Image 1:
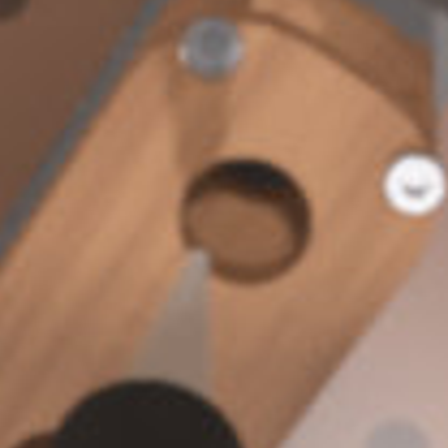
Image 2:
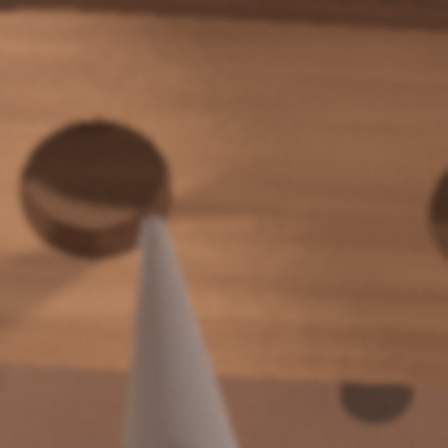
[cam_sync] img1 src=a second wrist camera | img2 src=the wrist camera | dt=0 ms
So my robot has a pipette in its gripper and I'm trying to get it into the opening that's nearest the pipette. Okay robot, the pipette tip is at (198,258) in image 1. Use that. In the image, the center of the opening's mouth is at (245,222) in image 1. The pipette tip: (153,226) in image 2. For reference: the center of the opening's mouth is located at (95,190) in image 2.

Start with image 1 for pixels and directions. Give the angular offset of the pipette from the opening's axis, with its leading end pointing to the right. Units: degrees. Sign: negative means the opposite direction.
-1

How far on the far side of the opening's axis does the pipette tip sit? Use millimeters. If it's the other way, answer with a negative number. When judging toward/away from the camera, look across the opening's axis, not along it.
4.4

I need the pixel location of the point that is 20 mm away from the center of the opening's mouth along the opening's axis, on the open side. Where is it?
(230,286)

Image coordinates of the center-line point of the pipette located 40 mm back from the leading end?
(162,407)

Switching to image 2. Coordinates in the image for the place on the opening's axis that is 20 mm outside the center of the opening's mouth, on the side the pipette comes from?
(102,295)

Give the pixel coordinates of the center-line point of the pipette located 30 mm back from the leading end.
(172,396)

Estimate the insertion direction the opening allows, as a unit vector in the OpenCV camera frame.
[0.00, -0.28, 0.96]

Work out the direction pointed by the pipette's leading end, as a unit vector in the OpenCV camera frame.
[0.00, -0.27, 0.96]

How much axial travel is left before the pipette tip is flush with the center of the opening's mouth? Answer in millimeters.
2.4 mm

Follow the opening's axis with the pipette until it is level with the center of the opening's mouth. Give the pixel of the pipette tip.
(152,214)

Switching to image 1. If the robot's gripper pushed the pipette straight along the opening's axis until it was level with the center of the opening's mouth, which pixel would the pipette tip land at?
(200,250)

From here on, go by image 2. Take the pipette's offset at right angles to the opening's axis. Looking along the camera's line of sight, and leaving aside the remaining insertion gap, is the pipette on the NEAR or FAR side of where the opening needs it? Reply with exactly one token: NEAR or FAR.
FAR

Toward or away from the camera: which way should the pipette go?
Toward the camera

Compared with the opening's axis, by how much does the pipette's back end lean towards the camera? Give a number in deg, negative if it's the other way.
1

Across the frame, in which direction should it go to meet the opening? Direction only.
left

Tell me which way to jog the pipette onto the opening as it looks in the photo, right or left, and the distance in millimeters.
Left, 5.0 millimeters
